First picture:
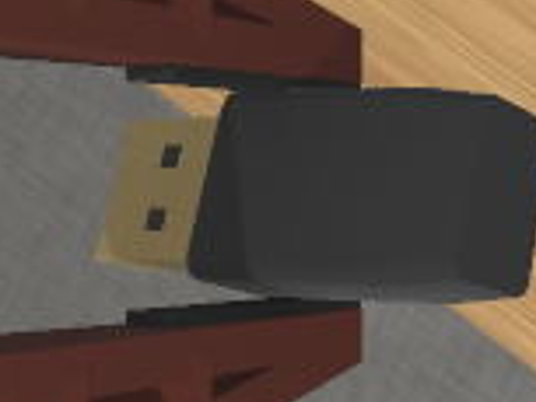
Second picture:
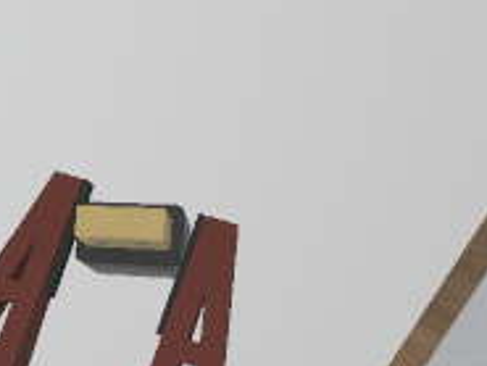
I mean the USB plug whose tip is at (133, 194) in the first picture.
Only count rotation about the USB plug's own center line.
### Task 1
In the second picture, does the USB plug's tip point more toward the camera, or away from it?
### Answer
Toward
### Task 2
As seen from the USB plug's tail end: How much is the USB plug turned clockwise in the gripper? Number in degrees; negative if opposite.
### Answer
15
